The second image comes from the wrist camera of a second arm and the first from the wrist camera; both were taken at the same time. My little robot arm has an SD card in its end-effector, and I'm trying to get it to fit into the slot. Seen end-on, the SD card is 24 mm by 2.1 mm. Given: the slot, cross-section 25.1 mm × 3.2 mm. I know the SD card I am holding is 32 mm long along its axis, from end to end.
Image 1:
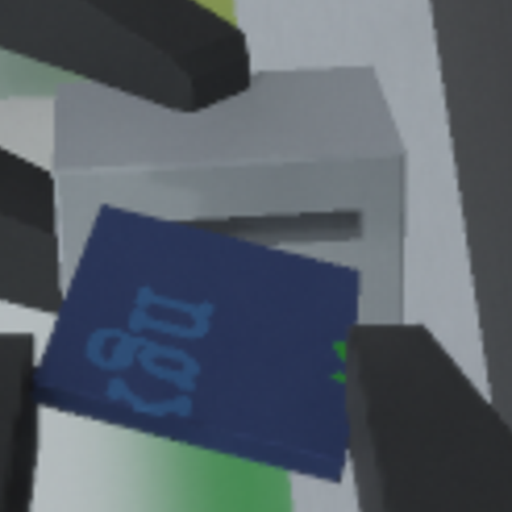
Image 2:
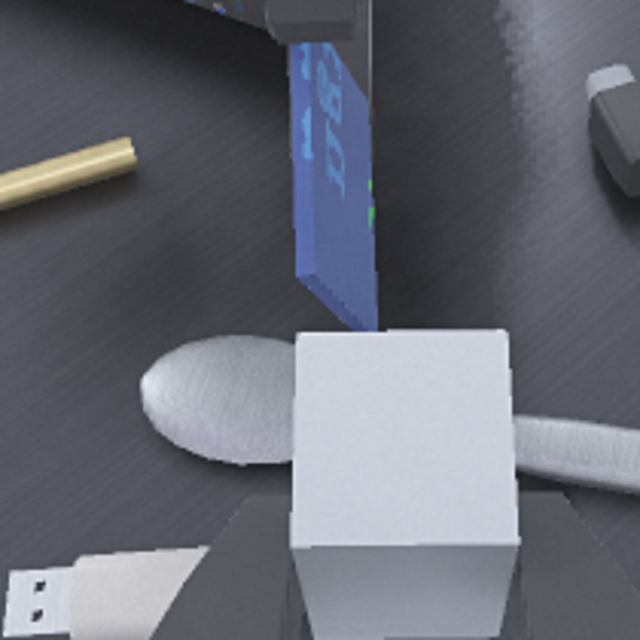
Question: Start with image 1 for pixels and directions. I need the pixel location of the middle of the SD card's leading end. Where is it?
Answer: [228, 246]
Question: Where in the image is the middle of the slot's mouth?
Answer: [233, 232]
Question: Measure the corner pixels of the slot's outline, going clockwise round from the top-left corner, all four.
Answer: [102, 224], [363, 209], [363, 239], [104, 254]
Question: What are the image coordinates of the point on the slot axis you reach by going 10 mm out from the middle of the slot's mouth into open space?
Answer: [241, 281]
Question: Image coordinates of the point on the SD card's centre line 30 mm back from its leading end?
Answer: [189, 419]
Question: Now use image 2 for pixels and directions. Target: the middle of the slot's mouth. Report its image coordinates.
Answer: [376, 399]
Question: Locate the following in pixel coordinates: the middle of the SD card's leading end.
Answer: [340, 310]
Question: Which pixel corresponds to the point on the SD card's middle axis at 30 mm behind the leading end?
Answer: [332, 73]
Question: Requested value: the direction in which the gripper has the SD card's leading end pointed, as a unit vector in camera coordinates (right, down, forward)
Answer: [0.05, 0.95, -0.31]
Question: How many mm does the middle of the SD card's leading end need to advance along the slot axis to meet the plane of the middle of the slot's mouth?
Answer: 11 mm
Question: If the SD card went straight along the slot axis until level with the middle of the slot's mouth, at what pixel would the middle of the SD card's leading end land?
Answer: [339, 396]
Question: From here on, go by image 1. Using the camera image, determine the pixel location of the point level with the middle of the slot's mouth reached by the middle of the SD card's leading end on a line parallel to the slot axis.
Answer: [220, 195]
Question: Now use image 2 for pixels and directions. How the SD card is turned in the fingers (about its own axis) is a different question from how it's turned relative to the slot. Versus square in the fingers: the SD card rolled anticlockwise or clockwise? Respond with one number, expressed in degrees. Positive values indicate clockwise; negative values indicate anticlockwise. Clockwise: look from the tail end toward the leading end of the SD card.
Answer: 14
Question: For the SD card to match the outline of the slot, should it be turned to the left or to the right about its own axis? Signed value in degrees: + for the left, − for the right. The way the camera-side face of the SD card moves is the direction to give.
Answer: -15
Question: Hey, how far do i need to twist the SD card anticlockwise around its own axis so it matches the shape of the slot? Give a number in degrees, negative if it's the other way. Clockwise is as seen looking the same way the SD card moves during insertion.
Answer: 15
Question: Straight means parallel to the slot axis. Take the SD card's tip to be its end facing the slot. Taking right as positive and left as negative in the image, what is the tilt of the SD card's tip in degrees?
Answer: 2°
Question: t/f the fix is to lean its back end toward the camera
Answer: false
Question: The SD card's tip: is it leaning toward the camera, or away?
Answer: away
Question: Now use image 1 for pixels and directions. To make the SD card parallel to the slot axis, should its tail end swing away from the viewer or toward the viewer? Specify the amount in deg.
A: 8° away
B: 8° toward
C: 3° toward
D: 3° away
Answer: D
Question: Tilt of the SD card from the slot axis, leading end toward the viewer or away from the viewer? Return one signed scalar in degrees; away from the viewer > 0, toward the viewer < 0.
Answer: 3
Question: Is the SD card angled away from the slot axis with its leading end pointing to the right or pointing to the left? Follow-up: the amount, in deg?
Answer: right, 9°
